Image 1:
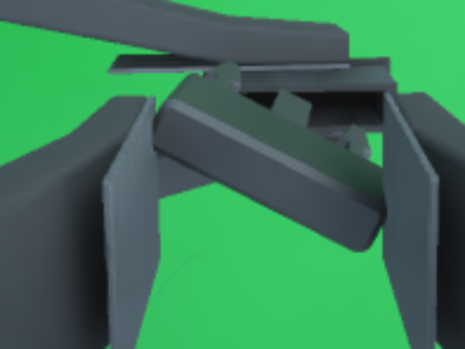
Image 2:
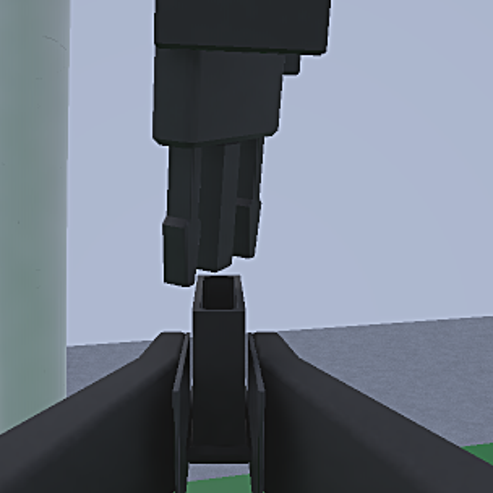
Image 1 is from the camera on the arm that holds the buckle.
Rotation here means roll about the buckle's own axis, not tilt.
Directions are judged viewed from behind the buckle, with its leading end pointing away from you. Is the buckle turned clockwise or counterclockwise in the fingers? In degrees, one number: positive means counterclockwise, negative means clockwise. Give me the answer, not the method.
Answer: -27
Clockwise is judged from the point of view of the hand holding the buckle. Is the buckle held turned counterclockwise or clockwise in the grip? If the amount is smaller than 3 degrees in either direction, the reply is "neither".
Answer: clockwise
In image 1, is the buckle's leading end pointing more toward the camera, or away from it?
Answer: away
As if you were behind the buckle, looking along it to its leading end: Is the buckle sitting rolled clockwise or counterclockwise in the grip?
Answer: clockwise
